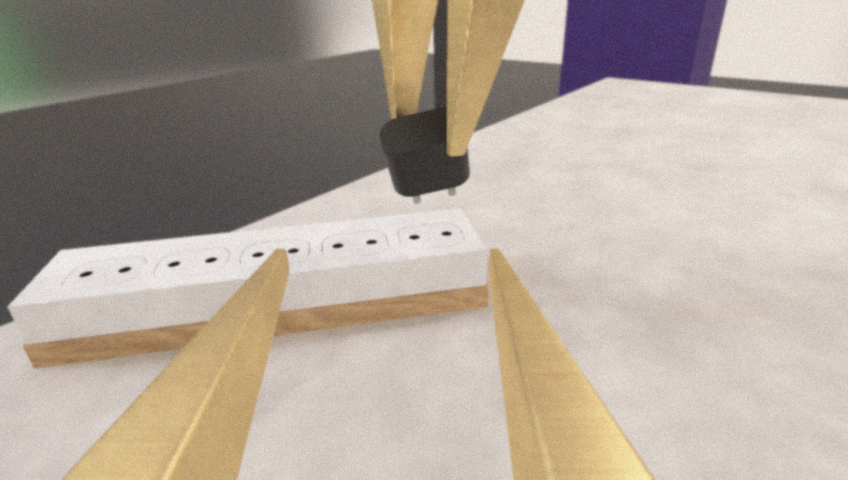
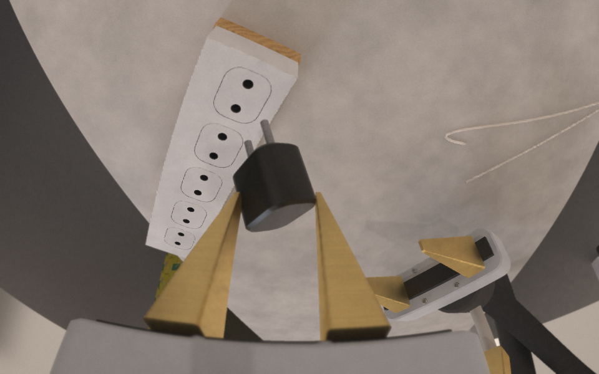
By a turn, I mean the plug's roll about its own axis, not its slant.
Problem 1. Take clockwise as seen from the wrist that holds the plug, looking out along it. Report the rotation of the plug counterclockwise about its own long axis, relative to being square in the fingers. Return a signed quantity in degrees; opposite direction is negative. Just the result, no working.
-36
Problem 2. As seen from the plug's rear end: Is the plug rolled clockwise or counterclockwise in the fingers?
clockwise
